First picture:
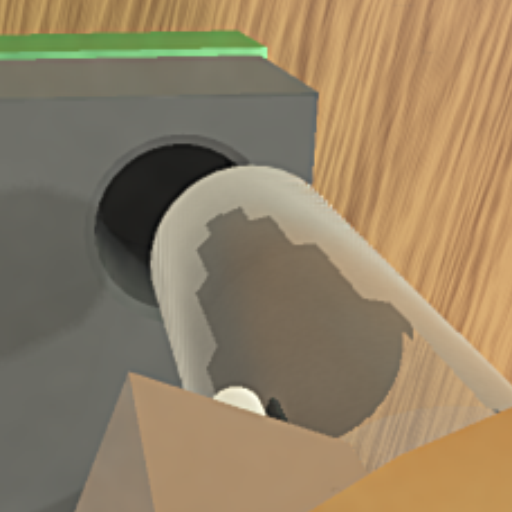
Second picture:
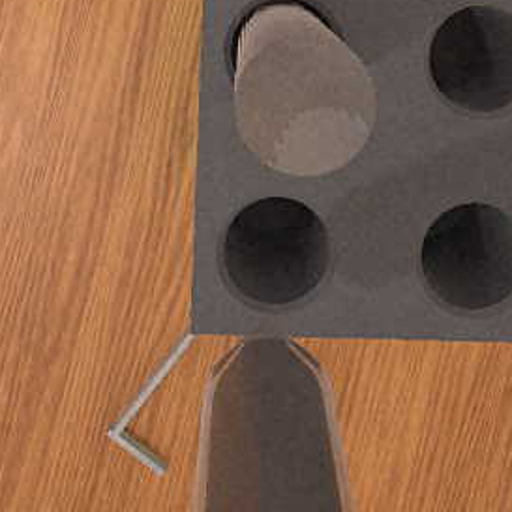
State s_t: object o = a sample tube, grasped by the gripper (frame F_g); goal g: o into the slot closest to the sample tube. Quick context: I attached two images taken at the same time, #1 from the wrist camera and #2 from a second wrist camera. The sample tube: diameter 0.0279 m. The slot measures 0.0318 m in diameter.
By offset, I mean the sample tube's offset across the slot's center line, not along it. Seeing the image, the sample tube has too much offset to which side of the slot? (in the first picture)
The right
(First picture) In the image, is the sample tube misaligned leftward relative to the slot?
No
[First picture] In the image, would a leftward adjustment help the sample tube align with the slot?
Yes
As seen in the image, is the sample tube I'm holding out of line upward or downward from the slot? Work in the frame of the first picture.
upward
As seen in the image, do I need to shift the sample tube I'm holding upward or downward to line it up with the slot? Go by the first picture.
downward
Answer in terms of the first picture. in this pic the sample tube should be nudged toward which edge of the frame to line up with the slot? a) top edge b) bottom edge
b
